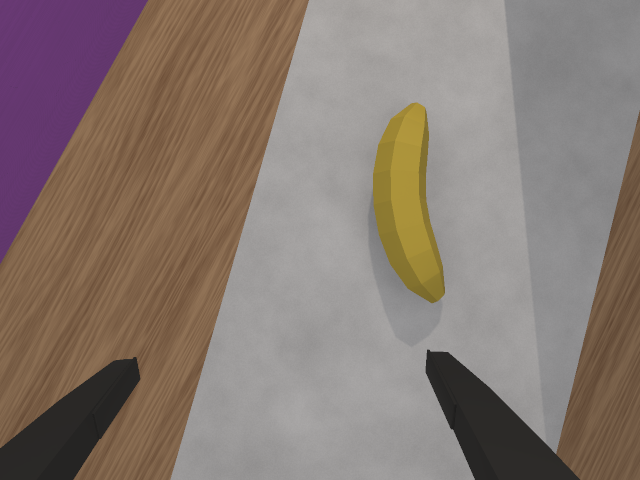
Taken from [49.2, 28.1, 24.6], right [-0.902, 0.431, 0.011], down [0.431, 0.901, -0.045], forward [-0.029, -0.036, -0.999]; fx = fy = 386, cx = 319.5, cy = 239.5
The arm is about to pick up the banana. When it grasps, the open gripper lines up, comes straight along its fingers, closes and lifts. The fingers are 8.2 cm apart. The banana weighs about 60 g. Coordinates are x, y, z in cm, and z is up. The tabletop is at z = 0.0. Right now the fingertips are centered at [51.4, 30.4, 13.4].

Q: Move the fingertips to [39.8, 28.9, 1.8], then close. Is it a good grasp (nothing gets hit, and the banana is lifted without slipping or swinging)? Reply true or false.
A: false

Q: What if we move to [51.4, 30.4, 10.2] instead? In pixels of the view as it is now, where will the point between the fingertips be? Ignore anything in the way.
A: [290, 340]

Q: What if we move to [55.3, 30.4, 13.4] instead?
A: [157, 425]
